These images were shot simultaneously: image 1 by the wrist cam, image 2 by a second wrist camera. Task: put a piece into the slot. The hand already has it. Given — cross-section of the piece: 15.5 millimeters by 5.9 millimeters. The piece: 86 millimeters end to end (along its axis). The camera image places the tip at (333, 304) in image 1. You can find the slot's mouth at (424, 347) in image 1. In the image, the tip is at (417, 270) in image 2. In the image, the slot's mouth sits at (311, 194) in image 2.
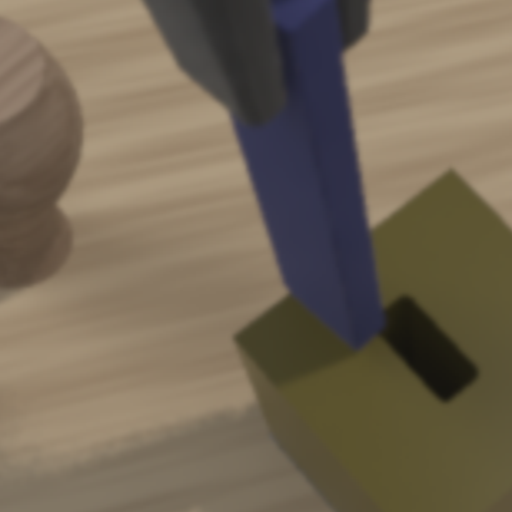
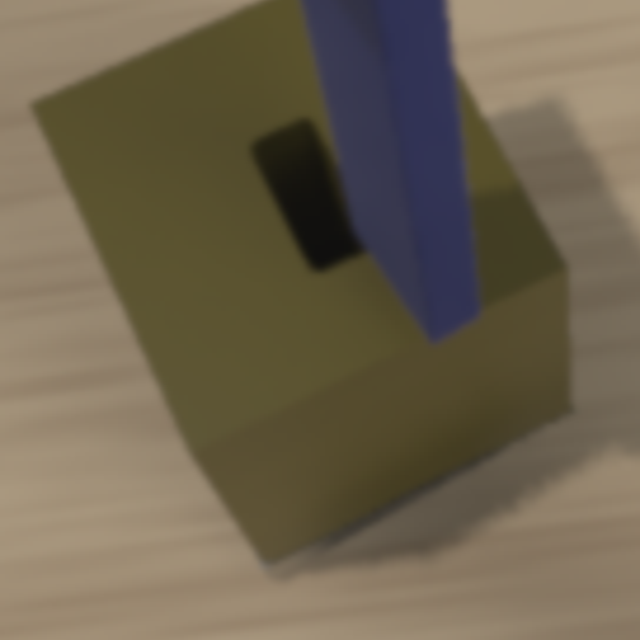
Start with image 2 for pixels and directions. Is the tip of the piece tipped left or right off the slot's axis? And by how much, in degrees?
left, 1 deg
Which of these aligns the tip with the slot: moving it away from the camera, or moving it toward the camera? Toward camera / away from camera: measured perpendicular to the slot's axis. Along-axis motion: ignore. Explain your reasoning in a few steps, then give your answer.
Image 2: tip at (417, 270), slot at (311, 194)
Image 1: tip at (333, 304), slot at (424, 347)
Let g be the gap along the axis, d the offset away from image 2's camera, and s the offset to the right in image 2
s ≈ 8.3 mm
In image 2 it looks -10.6 mm out along the axis: 0.41 g + 0.91 d - 0.04 s = -10.6
In image 1 it looks 6.9 mm out along the axis: 0.34 g - 0.83 d - 0.43 s = 6.9
Solving: g = 1.5 mm, d = -12.0 mm
So: away
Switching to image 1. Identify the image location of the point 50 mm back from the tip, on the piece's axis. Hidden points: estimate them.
(296, 148)
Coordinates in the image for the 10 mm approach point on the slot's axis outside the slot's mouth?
(423, 323)
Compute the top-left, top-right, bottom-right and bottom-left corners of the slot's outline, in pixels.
(366, 322), (406, 290), (483, 373), (443, 406)
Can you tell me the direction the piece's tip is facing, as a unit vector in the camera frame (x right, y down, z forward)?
[0.01, 0.39, 0.92]
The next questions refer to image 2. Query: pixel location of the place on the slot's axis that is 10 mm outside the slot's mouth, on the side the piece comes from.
(299, 155)
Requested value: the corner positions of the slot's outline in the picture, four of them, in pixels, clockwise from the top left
(245, 143), (310, 113), (379, 246), (312, 278)
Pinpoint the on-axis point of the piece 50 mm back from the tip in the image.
(376, 38)
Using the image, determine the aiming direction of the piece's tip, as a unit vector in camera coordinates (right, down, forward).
[-0.02, 0.42, 0.91]
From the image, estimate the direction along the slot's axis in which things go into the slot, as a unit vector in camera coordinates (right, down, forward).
[0.00, 0.40, 0.92]
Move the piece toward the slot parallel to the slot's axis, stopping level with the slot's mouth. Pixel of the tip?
(418, 275)
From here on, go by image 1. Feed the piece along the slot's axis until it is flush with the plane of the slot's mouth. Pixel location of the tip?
(334, 308)
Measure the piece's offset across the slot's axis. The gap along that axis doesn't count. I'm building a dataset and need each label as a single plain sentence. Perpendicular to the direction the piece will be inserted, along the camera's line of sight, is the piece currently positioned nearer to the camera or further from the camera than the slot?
It is positioned further from the camera.
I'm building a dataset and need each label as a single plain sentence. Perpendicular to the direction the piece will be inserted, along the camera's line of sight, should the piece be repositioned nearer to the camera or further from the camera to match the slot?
It should be repositioned nearer to the camera.
